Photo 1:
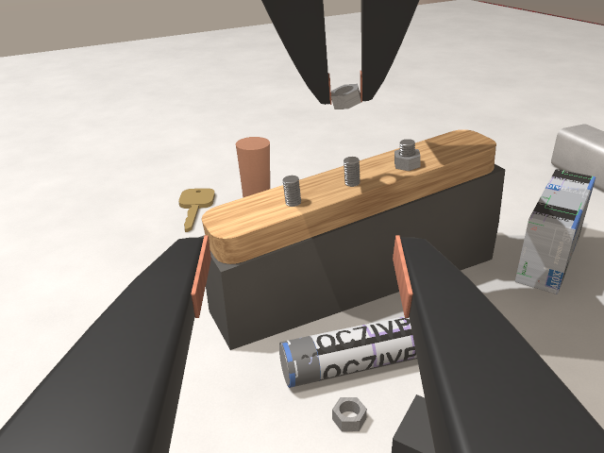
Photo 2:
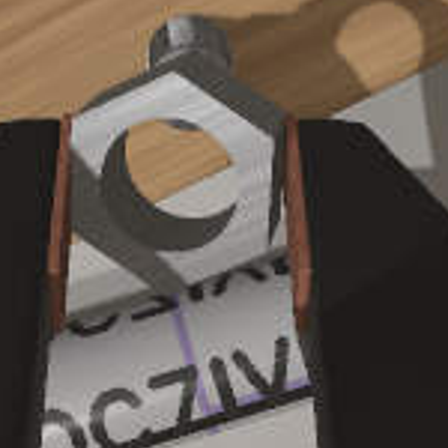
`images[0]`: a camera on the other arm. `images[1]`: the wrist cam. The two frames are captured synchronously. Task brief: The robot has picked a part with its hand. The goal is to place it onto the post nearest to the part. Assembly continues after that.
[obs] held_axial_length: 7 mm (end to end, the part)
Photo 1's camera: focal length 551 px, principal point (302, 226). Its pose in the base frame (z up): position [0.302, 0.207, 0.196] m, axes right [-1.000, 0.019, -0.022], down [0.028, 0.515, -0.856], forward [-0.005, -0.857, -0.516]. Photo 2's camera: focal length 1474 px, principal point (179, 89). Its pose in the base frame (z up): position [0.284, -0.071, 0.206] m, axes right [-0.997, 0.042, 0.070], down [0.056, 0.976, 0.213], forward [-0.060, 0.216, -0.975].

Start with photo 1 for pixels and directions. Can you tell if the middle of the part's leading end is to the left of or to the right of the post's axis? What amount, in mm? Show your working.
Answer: Leading end at (347, 103), post at (351, 159)
Gap along the axis ≈ 28.2 mm
Pushed straight on, it lands at (350, 157)
Its miss has a component of 0.7 px to the left
Scale that way ≈ 2.02 px/mm
Offset = 0.7 / 2.02 = 0.3 mm
Answer: Left, 0.3 mm
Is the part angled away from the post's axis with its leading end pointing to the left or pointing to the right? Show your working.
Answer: Leading end at (347, 103)
10 mm back along its center line: (342, 83)
If it were straight, that would be at (346, 82)
The difference has a component of 4.3 px to the left
At about 2.17 px/mm, that's 4.3 / 2.17 = 2.0 mm
Its tail end leans asin(2.0 / 10) = 12° that way, so its leading end points to the right
Answer: Right
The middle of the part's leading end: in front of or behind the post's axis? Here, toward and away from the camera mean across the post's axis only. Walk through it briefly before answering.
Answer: Photo 1: leading end at (347, 103), post at (351, 159)
Photo 2: leading end at (189, 154), post at (190, 88)
Let g be the gap along the axis, d the offset away from photo 1's camera, and s the offset to the right in photo 1
s ≈ -0.4 mm
In photo 1 it looks 26.4 mm out along the axis: 0.9 g + 0.45 d = 26.4
In photo 2 it looks 4.4 mm out along the axis: 0.25 g - 0.97 d + 0.06 s = 4.4
Solving: g = 28.0 mm, d = 2.7 mm
Answer: Behind
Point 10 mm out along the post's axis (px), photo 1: (350, 141)
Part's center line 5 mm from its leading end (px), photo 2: (174, 177)
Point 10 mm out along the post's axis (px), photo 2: (191, 119)
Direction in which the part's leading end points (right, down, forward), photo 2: [0.20, -0.24, 0.95]
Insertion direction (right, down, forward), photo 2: [0.00, -0.25, 0.97]
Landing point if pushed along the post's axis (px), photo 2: (187, 58)
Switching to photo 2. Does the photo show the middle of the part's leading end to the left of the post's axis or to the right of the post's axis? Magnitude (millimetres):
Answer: Left, 0.3 mm
